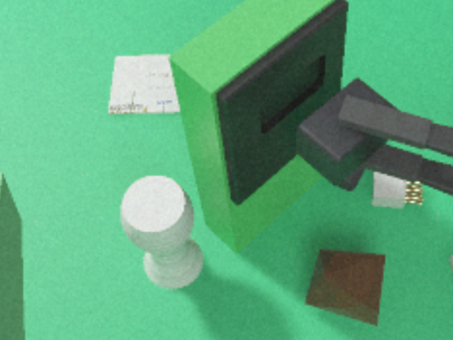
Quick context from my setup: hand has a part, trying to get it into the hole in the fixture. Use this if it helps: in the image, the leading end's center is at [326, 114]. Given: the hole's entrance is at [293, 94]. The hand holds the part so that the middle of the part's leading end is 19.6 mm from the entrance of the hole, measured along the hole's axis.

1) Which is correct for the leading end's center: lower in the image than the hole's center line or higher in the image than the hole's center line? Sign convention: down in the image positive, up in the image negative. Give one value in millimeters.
-2.2
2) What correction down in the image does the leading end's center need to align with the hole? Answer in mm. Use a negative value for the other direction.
+2.2
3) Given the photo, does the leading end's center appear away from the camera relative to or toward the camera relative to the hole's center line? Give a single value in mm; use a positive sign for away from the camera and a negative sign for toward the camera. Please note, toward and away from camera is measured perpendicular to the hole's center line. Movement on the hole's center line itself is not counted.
-4.3
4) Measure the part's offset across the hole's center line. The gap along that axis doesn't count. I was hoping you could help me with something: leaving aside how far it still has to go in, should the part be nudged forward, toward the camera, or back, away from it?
back
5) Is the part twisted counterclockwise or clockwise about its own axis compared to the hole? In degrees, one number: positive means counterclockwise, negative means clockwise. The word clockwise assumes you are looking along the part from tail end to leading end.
-1
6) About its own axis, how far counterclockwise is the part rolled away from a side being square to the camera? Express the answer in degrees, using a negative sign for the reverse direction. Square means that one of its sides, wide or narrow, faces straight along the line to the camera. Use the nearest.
-27
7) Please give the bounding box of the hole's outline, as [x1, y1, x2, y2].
[259, 51, 326, 136]
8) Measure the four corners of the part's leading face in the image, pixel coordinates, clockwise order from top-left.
[296, 126], [357, 76], [354, 104], [295, 153]
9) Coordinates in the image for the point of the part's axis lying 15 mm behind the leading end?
[352, 136]
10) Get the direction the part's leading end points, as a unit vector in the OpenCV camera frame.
[-0.71, -0.62, 0.34]
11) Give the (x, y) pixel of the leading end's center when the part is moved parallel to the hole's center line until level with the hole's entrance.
[293, 88]
